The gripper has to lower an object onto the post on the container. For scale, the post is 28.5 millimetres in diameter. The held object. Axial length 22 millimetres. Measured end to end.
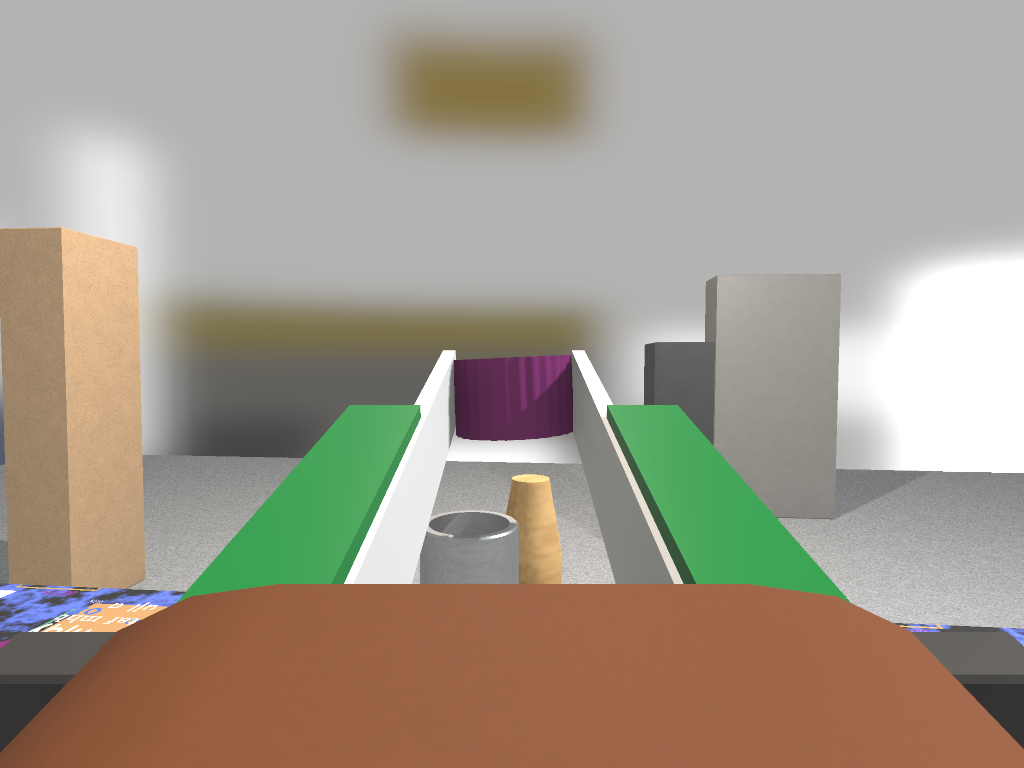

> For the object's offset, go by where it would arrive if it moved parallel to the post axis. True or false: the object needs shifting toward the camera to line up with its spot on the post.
True

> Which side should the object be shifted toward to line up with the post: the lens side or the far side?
the lens side

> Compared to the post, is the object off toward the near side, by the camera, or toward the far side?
Toward the far side, 2 mm.

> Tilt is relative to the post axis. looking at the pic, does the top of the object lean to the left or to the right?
left

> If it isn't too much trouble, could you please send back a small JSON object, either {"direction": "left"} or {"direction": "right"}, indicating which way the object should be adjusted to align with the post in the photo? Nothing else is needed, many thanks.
{"direction": "left"}

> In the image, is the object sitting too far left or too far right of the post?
Right
